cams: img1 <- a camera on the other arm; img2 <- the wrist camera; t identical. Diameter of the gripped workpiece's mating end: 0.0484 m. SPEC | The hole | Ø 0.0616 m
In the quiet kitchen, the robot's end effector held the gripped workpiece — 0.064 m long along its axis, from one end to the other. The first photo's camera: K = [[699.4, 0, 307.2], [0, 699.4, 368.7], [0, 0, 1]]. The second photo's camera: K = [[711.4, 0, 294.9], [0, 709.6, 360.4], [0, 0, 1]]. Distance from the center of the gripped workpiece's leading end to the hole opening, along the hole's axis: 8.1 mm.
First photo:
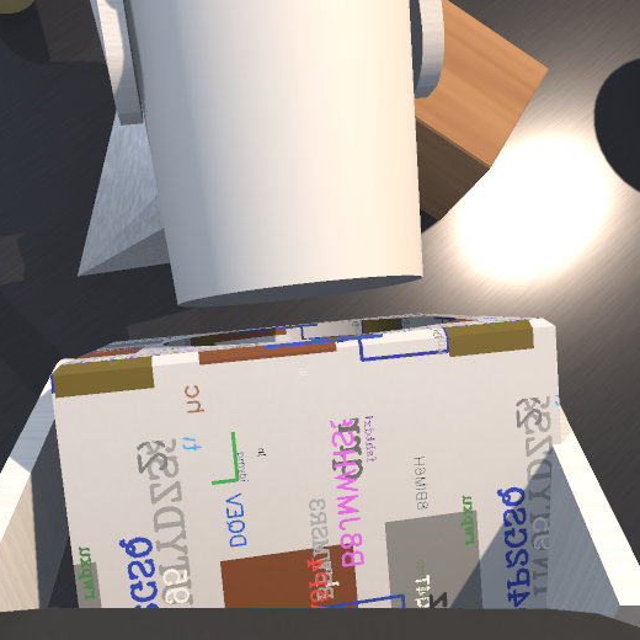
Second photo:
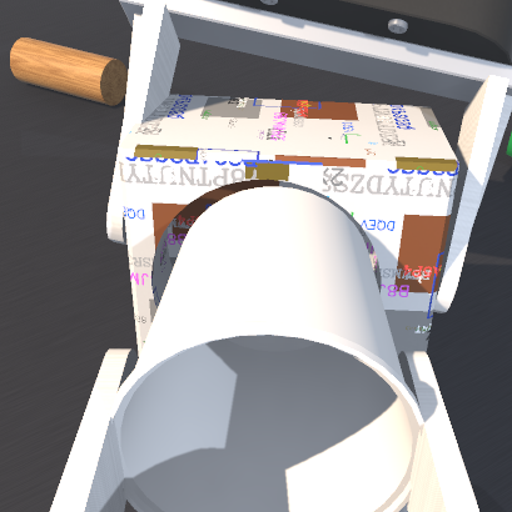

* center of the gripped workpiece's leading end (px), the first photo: [300, 292]
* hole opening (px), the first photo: [309, 330]
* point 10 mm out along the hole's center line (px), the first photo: [305, 283]
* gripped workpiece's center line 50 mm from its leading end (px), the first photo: [271, 37]
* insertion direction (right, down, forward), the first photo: [0.09, 0.99, 0.10]
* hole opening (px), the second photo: [266, 290]
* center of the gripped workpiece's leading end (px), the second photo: [274, 276]
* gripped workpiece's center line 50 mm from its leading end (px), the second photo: [268, 407]
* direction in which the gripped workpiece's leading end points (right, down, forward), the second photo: [0.00, -0.61, 0.79]
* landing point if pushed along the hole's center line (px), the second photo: [276, 261]
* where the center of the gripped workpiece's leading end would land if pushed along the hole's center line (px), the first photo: [304, 332]

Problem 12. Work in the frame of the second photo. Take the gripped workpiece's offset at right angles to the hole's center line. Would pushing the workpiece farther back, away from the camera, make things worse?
No

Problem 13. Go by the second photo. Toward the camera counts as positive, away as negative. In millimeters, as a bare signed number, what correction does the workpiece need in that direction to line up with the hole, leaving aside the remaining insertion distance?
-8.7

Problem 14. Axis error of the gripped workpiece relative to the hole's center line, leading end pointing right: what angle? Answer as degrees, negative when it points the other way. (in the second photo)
-1.3

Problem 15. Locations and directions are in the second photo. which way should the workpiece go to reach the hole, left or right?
left

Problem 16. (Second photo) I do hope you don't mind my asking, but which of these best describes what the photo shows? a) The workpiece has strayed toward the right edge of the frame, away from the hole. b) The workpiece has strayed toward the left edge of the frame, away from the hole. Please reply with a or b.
a

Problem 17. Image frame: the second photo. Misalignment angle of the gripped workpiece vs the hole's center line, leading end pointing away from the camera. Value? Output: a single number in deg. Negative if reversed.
-3.2

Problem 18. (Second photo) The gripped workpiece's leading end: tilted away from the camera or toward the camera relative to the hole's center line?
toward

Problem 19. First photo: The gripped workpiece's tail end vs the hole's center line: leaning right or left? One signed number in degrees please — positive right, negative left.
-1.5

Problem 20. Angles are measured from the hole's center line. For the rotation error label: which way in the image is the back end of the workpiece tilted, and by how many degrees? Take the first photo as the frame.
Left, 1.5°
